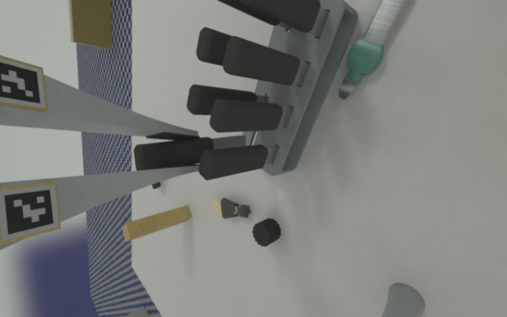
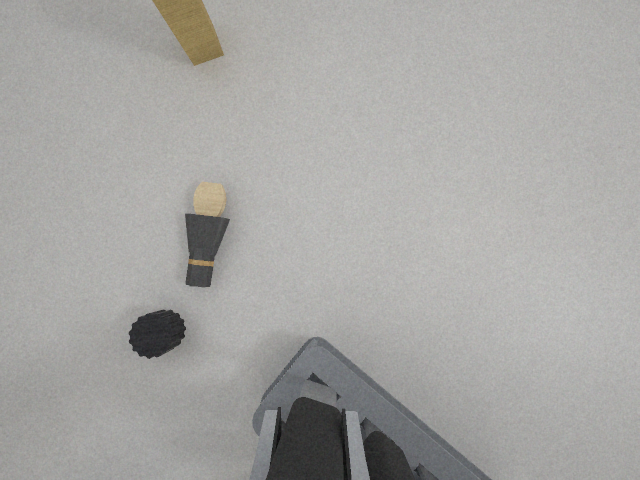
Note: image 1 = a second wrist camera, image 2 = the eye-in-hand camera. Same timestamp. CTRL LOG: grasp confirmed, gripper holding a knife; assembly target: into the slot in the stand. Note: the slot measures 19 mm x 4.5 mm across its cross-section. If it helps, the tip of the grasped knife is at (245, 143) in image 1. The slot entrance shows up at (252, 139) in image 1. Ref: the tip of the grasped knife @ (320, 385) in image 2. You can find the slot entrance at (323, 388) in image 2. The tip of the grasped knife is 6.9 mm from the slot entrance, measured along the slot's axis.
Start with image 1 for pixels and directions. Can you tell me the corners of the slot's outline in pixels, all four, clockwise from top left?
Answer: (254, 130), (257, 132), (251, 149), (248, 147)
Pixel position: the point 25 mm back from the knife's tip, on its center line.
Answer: (225, 146)
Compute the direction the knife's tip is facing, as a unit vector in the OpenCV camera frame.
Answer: [0.71, -0.14, 0.69]
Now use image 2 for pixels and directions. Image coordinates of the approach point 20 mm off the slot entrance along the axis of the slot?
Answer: (324, 402)
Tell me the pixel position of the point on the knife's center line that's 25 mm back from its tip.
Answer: (317, 402)
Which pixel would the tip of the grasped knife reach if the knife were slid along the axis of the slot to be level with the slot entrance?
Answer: (320, 380)
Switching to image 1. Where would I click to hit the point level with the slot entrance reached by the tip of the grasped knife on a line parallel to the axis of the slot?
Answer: (250, 142)
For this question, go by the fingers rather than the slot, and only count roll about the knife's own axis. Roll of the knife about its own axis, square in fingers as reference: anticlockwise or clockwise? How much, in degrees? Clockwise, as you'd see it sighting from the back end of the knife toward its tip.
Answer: 15° clockwise
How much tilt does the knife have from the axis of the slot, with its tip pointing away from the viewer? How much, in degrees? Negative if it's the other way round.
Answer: -1
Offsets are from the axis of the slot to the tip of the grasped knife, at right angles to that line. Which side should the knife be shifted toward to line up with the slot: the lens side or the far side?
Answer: the lens side
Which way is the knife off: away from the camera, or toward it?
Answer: away
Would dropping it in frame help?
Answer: No
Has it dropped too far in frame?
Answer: Yes
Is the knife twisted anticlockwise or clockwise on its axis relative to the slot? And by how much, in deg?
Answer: 23° anticlockwise
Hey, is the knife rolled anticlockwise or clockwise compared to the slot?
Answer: Anticlockwise
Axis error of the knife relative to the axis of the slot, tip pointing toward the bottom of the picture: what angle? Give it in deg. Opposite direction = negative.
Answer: -2
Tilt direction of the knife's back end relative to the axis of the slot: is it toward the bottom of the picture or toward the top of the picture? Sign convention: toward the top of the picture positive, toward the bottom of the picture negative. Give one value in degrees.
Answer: -2
